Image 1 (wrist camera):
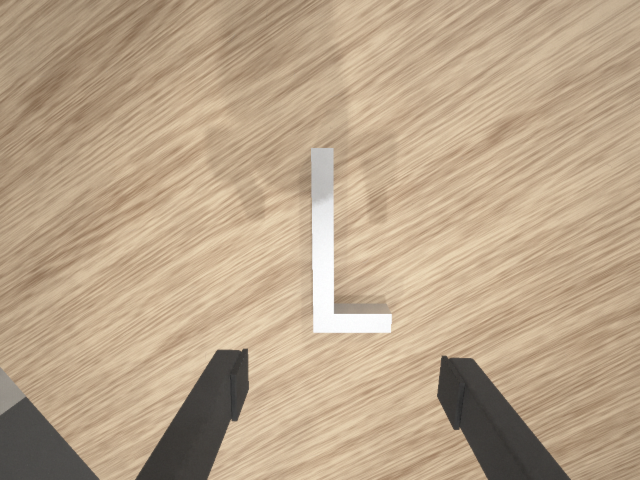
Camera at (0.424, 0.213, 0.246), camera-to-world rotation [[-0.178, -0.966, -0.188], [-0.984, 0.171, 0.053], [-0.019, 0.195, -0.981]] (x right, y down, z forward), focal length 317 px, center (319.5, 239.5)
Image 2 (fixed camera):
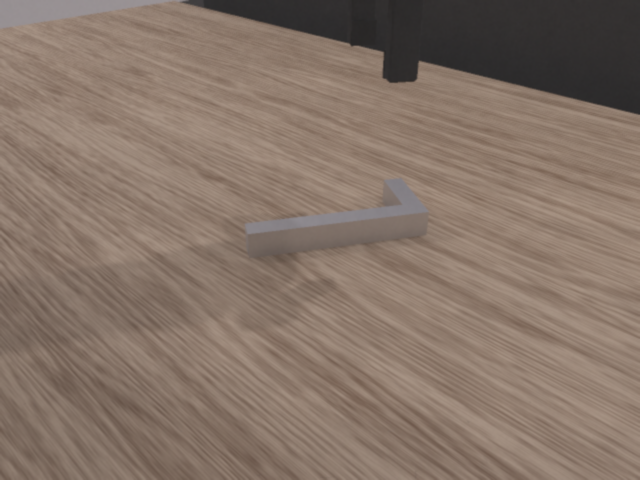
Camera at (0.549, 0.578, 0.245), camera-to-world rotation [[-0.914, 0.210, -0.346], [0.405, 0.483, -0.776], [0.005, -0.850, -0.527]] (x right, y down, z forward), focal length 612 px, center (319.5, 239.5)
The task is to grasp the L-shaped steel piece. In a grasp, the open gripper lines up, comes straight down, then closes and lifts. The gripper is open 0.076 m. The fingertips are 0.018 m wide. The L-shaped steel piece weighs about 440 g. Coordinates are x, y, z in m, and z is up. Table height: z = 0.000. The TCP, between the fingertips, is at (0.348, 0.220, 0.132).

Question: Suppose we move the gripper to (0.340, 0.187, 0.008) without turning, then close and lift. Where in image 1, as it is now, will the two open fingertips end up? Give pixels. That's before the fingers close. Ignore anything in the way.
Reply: (329, 277) and (427, 280)

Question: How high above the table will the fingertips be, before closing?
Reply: 0.008 m

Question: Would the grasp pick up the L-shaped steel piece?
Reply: No.

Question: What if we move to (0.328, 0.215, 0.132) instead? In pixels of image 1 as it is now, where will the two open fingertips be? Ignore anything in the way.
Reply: (272, 410) and (457, 417)

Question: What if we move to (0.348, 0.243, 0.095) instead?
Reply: (222, 333) and (369, 338)

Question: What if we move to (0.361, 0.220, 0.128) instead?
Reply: (243, 332) and (431, 339)

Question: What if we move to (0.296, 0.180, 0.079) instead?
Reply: (355, 384) and (485, 388)

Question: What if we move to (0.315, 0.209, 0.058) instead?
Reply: (304, 344) and (422, 348)

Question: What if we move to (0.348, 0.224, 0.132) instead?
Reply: (240, 370) and (430, 377)

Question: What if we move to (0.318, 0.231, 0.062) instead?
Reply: (267, 348) and (387, 352)

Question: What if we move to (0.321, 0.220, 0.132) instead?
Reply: (263, 426) and (445, 433)
